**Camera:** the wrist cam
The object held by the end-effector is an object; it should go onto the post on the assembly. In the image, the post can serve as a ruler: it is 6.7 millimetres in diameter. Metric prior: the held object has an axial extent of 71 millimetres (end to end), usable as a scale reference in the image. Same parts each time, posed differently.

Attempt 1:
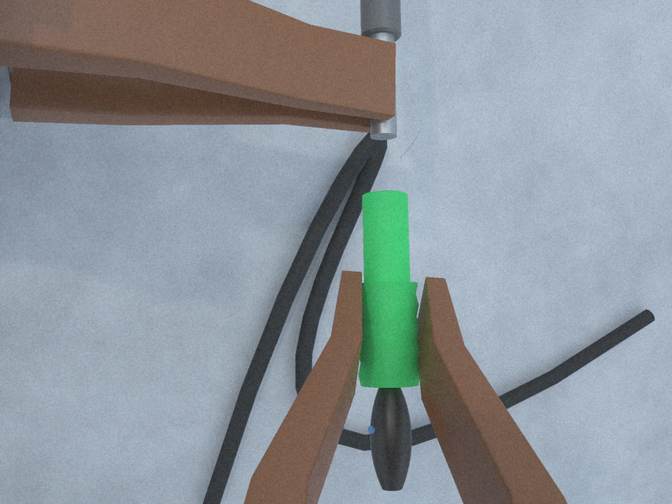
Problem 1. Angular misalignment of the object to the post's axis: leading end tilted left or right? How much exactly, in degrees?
0 deg

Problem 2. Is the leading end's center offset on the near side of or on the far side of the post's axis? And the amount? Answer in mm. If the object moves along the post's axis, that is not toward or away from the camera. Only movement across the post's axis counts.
near side, 0.1 mm

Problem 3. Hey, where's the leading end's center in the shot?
x=385, y=194

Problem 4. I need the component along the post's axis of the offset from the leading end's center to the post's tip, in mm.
14.8 mm

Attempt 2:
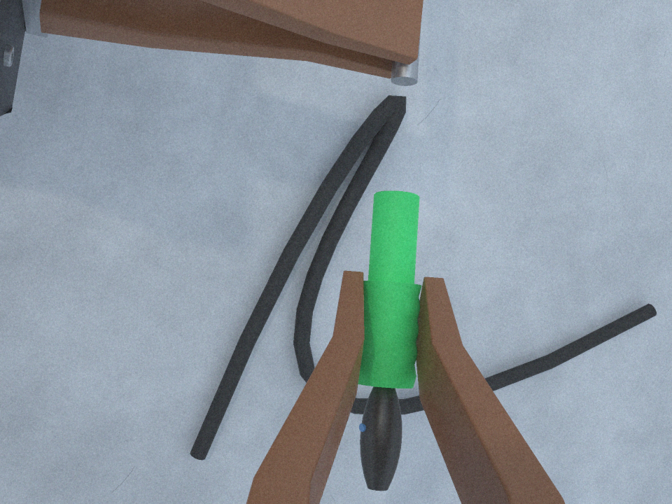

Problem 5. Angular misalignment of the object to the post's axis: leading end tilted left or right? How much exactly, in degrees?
0 deg

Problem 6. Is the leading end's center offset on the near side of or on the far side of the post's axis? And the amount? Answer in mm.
0.0 mm

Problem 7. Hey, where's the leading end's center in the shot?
x=396, y=195

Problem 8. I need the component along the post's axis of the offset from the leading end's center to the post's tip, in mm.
29.4 mm

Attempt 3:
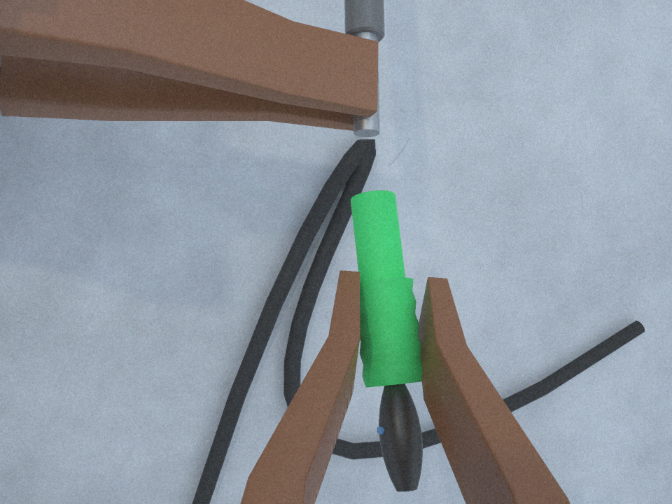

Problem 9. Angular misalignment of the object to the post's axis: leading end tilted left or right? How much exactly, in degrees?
left, 5 deg

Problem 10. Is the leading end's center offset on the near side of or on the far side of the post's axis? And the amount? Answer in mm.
far side, 0.1 mm

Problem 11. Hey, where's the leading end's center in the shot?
x=372, y=196

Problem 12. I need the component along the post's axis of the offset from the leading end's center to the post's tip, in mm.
16.6 mm

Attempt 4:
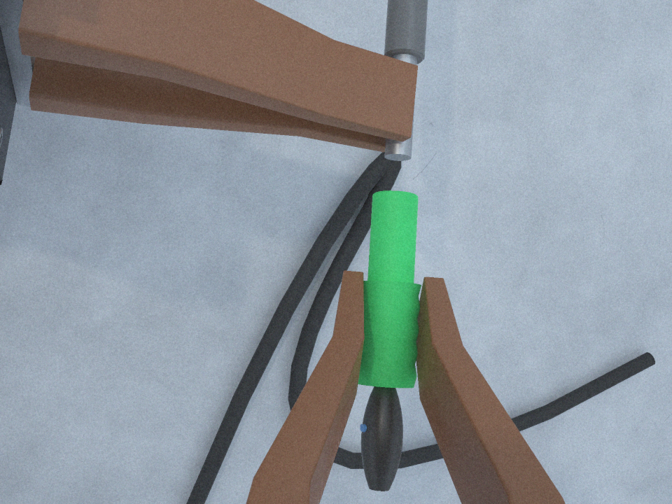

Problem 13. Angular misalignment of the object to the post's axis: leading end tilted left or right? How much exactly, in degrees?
0 deg

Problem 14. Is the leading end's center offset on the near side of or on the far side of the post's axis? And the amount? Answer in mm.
far side, 0.1 mm

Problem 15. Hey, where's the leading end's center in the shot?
x=395, y=195

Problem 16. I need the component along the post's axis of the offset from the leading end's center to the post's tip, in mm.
9.7 mm

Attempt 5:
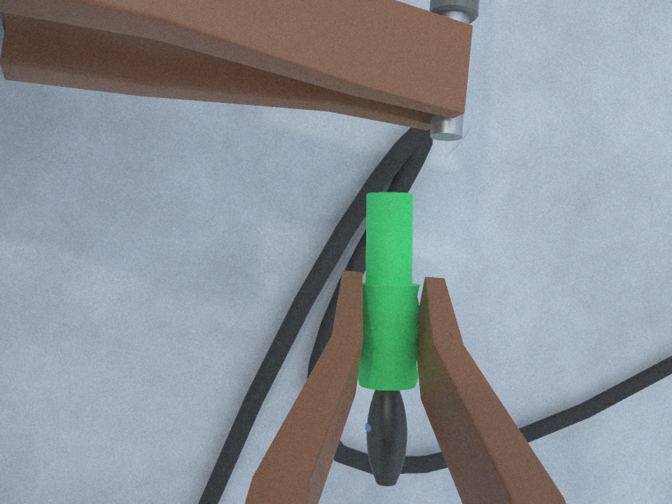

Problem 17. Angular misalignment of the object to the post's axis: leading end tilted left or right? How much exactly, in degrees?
left, 3 deg

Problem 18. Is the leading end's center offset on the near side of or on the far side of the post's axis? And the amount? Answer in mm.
far side, 24.9 mm

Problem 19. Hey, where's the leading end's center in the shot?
x=389, y=193

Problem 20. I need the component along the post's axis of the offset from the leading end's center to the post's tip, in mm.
8.4 mm

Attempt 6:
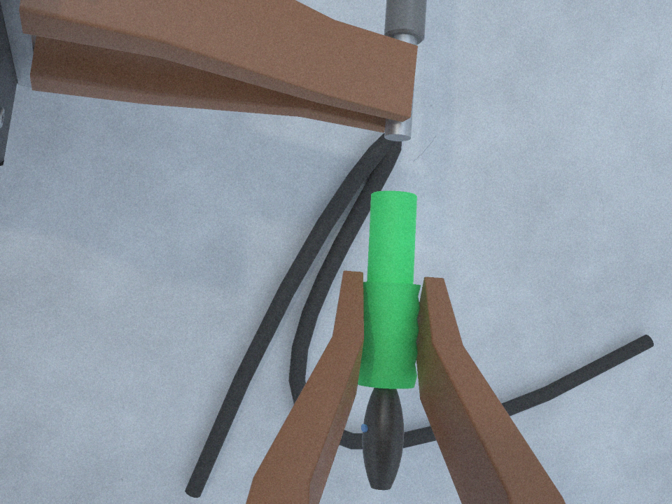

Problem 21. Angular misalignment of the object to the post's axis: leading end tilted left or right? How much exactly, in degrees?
left, 1 deg

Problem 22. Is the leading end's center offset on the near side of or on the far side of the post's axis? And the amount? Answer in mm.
near side, 1.4 mm

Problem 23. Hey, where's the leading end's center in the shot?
x=394, y=194

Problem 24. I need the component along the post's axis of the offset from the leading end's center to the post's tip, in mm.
14.8 mm

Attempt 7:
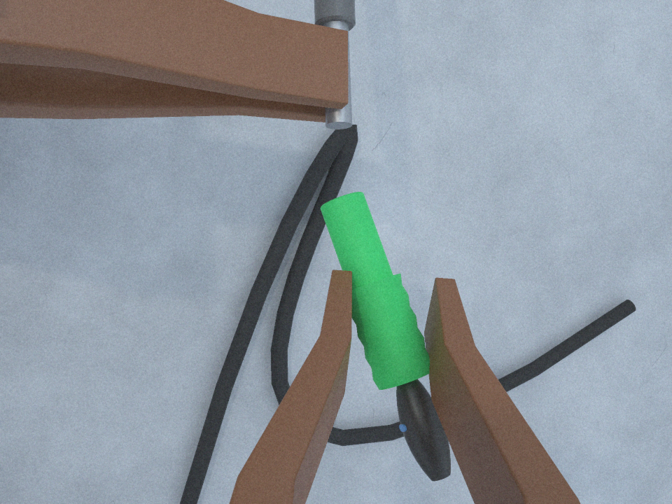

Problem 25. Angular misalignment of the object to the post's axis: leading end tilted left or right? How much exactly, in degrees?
left, 17 deg

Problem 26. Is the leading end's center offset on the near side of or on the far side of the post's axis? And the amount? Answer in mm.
far side, 1.2 mm

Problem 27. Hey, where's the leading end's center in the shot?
x=341, y=199

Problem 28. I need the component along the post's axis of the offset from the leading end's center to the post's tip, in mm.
18.6 mm

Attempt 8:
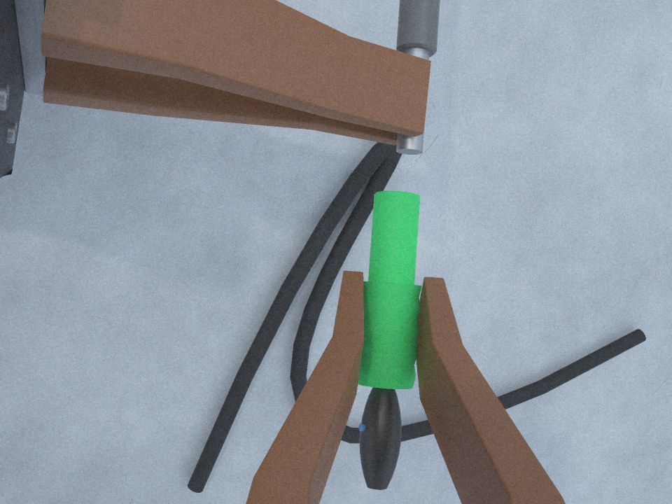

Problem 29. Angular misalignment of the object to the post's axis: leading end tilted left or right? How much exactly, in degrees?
0 deg

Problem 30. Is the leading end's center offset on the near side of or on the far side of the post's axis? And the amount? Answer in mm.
near side, 3.5 mm

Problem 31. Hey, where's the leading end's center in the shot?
x=397, y=194

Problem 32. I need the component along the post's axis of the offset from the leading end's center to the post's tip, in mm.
11.7 mm
